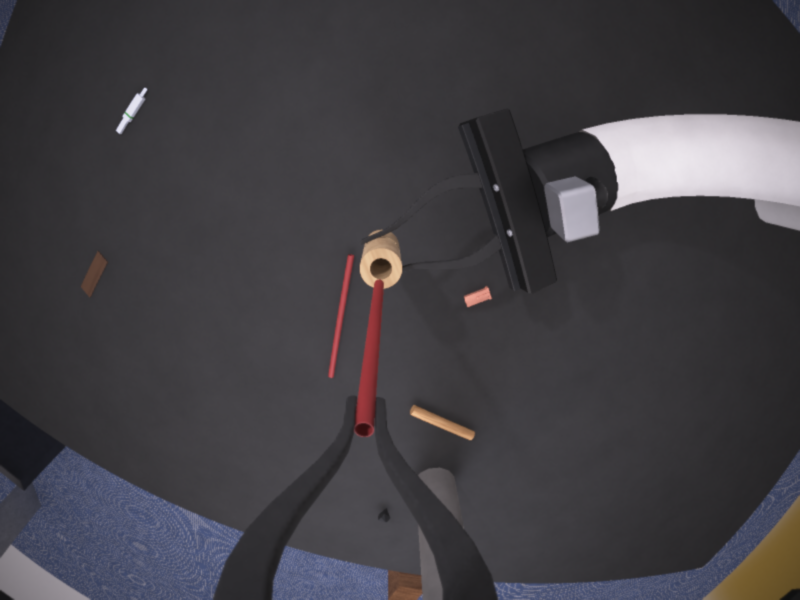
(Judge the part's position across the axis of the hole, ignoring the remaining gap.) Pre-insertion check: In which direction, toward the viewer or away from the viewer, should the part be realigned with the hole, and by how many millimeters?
Toward the viewer, 5.6 mm
